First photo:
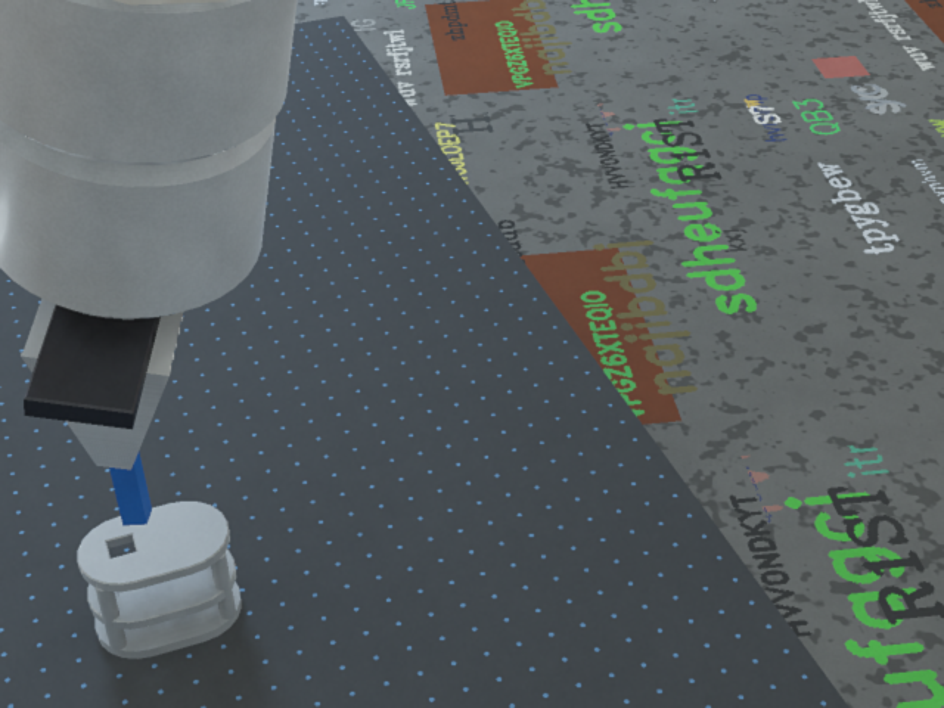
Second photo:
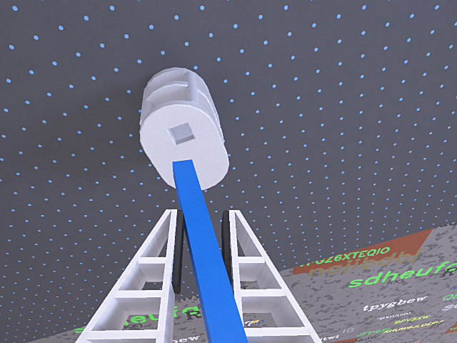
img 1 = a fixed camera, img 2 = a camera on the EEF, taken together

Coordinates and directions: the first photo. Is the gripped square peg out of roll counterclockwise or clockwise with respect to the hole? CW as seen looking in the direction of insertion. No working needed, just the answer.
Clockwise
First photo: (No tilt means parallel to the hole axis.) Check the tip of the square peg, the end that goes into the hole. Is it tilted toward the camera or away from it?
Toward the camera
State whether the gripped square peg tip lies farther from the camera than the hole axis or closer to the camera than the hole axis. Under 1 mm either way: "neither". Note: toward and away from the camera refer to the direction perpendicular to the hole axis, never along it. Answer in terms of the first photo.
Closer
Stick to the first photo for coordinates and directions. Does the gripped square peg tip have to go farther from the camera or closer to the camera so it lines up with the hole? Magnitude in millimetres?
3 mm farther
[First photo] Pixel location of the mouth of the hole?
x=121, y=545
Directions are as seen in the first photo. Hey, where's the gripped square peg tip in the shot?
x=137, y=518
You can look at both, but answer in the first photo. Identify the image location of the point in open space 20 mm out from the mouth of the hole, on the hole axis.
x=109, y=495
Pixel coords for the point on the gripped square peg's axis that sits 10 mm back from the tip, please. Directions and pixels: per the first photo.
x=131, y=489
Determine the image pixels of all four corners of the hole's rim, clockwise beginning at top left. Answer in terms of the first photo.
x=106, y=540, x=132, y=533, x=136, y=550, x=110, y=557
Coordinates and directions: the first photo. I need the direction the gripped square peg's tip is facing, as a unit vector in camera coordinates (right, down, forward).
[0.07, 0.86, 0.50]
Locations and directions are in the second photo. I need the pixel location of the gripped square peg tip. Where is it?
x=182, y=168
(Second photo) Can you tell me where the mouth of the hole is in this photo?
x=181, y=134
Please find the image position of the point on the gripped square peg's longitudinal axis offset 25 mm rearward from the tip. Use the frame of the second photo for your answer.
x=195, y=219
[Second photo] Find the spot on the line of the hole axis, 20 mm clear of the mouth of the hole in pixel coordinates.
x=183, y=170
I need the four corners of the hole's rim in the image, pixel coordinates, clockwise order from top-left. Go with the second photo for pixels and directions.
x=167, y=130, x=187, y=123, x=194, y=139, x=176, y=145
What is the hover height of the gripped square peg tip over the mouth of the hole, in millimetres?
11
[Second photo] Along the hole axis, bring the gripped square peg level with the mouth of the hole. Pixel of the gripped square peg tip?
x=181, y=149
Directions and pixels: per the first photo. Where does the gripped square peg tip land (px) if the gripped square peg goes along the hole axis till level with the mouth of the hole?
x=143, y=546
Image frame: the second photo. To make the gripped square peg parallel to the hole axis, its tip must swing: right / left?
Right
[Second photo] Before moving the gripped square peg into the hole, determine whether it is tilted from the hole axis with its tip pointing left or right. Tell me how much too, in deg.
7.1° left
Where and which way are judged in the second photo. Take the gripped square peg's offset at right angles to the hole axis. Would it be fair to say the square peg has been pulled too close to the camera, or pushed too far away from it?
pushed
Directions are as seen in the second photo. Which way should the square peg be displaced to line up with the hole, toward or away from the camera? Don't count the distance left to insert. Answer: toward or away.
toward
